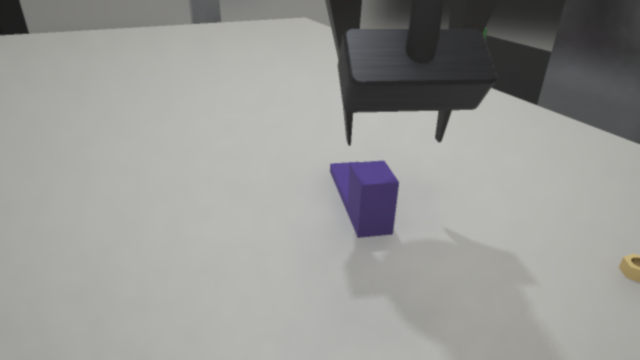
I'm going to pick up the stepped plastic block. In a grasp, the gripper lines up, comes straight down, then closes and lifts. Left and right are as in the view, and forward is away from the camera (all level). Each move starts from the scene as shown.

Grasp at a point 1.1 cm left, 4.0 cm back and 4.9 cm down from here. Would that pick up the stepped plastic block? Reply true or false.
false

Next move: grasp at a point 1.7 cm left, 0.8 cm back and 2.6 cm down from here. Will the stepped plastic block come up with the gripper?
Yes.

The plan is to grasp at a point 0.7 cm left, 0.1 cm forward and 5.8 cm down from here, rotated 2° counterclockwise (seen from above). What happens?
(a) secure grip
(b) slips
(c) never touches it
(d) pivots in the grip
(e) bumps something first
a

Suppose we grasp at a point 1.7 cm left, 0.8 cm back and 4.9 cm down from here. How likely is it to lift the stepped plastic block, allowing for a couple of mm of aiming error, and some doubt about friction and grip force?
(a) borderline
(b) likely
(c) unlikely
b

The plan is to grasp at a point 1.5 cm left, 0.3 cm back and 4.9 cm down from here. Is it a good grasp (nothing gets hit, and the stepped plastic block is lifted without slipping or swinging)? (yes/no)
yes

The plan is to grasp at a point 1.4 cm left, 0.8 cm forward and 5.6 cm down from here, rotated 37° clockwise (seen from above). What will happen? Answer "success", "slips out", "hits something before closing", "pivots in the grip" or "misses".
slips out

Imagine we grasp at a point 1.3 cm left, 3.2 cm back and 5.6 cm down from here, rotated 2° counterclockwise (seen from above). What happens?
It's held firmly, and lifts cleanly.

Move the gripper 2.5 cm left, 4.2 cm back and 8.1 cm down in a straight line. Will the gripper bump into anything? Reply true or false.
true

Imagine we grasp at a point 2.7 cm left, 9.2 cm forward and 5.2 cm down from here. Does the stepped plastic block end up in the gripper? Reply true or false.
false

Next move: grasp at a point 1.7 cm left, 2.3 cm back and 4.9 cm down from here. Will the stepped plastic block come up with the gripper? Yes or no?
Yes
